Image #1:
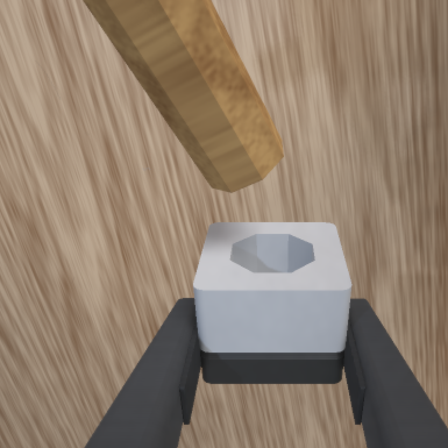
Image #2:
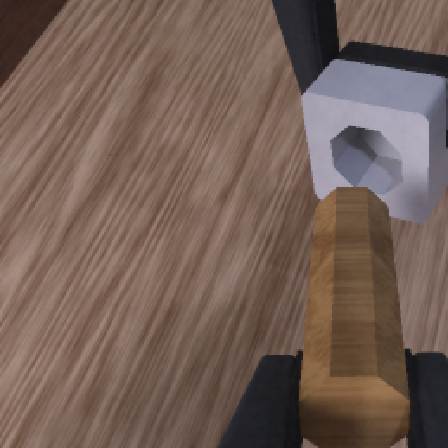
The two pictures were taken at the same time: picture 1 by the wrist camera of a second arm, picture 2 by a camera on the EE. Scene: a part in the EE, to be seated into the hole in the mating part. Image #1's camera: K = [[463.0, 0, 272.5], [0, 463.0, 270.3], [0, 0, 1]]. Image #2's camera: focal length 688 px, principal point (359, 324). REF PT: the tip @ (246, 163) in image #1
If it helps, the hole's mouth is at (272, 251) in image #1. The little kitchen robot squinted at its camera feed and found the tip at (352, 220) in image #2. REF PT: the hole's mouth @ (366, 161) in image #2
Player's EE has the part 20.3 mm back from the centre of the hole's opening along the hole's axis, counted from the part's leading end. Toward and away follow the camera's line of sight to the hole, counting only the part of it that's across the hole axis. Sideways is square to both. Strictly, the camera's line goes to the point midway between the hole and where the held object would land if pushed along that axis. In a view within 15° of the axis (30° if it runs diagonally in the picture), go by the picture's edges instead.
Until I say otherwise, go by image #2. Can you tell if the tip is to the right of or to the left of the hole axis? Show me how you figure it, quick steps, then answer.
Tip at (352, 220), hole at (366, 161)
Gap along the axis ≈ 20.3 mm
Pushed straight in, it lands at (386, 168)
Its miss has a component of 20.4 px to the right
Scale that way ≈ 4.13 px/mm
Offset = 20.4 / 4.13 = 4.9 mm
=> Right
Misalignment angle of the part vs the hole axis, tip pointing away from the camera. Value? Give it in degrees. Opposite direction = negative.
+26
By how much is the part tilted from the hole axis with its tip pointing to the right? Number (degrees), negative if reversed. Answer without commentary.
-14
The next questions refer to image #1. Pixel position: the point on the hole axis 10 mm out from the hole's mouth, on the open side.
(272, 211)
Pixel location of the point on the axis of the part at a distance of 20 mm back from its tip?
(195, 76)
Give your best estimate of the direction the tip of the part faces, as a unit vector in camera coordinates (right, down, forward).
[0.42, 0.63, 0.65]
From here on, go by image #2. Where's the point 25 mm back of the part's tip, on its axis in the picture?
(352, 278)
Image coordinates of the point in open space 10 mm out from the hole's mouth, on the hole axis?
(349, 185)
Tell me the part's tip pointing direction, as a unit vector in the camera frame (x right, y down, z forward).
[-0.01, -0.58, 0.81]
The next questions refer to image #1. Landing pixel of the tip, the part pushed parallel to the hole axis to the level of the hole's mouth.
(249, 250)
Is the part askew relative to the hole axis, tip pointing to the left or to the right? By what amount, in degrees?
26° right
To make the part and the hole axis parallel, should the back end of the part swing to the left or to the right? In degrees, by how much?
26° right
